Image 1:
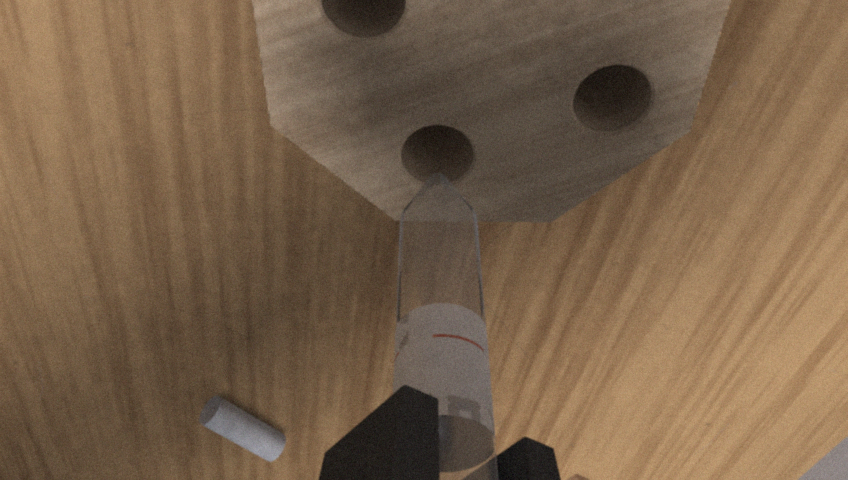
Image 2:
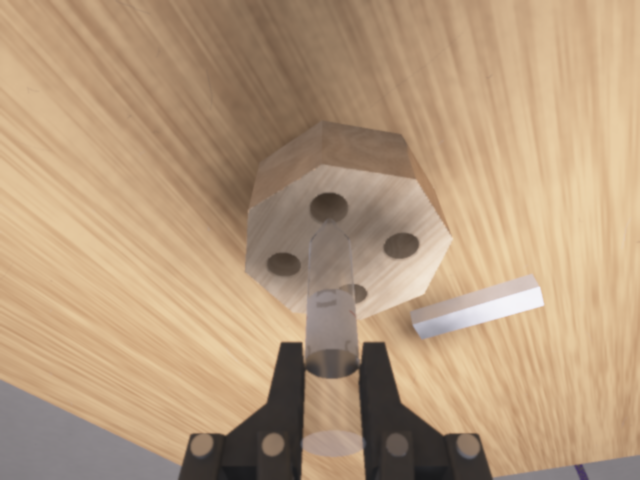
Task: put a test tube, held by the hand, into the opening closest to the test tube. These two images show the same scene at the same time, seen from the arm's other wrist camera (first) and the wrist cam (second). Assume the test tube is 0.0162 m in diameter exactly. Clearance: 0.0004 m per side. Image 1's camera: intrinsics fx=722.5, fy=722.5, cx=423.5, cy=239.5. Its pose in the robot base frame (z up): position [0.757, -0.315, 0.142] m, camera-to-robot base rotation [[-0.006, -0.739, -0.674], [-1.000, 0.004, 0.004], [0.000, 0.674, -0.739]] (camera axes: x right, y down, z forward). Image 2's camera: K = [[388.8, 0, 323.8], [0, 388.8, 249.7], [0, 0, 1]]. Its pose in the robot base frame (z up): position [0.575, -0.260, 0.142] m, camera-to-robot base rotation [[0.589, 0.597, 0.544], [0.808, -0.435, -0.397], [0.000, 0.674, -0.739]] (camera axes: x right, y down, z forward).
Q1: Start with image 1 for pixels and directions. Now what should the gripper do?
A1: It's lined up and straight, so guide it straight in.
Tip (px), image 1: (437,180)
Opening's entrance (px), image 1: (437,157)
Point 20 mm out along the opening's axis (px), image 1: (438,212)
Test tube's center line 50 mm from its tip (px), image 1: (441,358)
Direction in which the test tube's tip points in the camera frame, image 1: [0.00, -0.67, 0.74]
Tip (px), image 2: (329,222)
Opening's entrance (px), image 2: (329,209)
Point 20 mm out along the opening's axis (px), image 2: (329,239)
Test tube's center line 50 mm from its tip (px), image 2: (331,317)
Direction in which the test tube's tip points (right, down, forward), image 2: [0.00, -0.67, 0.74]
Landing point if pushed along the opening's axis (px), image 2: (329,209)
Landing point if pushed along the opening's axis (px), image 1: (437,156)
